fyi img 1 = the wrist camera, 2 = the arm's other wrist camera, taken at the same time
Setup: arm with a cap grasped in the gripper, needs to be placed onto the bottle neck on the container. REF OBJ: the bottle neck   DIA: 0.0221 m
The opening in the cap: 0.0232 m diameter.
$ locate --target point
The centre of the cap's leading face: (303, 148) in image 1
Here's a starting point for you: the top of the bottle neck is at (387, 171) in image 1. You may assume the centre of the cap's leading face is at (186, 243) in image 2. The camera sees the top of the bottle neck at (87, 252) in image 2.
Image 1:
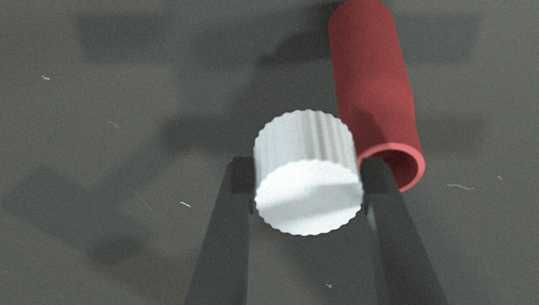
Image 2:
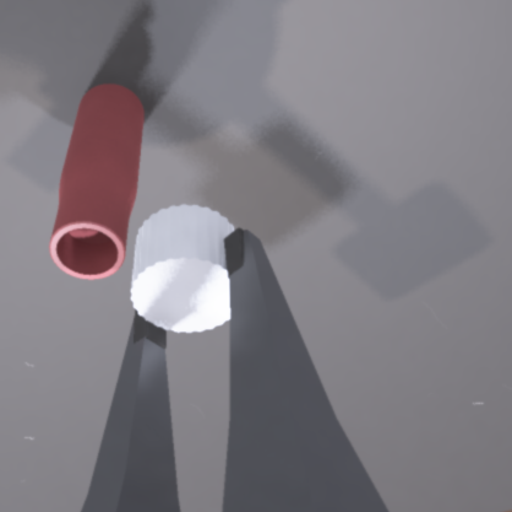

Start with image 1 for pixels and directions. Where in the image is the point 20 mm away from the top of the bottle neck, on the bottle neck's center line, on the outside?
(397, 222)
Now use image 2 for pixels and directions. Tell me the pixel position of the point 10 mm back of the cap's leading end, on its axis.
(186, 270)
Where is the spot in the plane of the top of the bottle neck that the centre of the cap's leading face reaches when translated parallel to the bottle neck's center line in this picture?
(186, 229)
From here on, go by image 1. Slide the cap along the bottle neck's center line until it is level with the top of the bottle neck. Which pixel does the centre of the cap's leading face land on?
(302, 134)
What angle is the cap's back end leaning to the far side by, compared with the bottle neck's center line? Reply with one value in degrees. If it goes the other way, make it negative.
-1
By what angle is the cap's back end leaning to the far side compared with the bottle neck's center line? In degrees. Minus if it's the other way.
-1
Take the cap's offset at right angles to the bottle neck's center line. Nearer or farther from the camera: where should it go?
farther
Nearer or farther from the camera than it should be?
nearer
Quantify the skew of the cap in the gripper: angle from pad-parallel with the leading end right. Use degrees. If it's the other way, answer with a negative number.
-3
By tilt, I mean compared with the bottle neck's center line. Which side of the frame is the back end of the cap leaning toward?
Right
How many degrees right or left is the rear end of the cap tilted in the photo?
3° right.
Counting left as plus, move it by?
-23.1 mm
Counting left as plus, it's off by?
23.1 mm
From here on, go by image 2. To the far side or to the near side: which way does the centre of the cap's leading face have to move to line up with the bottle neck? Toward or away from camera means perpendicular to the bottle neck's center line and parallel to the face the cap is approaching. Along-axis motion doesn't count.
far side
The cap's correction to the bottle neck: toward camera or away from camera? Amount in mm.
Away from camera, 11.6 mm.
